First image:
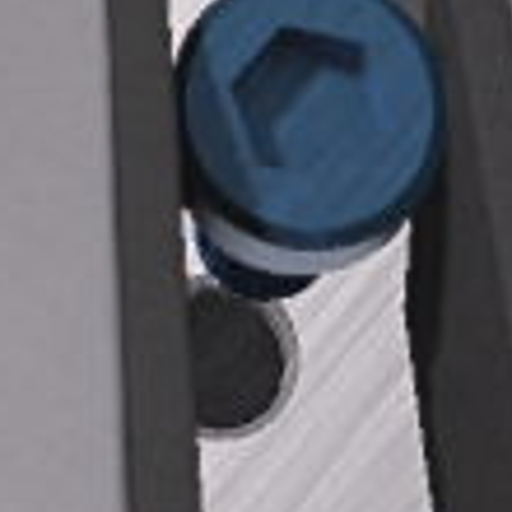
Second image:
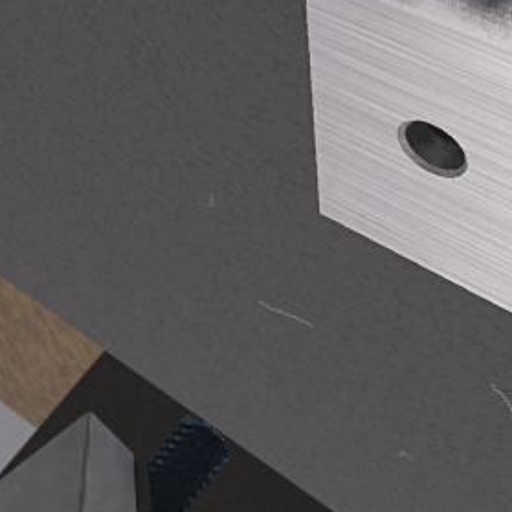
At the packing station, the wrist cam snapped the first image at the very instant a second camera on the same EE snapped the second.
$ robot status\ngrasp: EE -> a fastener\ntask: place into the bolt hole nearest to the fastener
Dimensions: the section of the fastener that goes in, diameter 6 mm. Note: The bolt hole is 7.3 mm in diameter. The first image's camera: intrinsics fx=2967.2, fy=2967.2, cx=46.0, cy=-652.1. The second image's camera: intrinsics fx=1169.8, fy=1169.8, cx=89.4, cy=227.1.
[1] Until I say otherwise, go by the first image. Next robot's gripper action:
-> It's lined up and straight, so guide it straight in.
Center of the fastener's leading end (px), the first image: (263, 228)
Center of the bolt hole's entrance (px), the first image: (219, 355)
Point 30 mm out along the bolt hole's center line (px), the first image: (251, 270)
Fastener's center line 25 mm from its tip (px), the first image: (308, 106)
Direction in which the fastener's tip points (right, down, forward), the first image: [0.01, 0.43, 0.90]
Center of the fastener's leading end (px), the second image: (208, 434)
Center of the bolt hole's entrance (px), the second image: (431, 149)
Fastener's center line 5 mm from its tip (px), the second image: (177, 474)
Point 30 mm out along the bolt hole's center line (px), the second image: (271, 354)
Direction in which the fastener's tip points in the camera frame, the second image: [0.63, -0.71, 0.33]
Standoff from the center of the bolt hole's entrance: 40.4 mm
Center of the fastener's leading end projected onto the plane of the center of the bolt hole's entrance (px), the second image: (431, 150)
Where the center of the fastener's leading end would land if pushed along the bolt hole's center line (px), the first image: (217, 352)
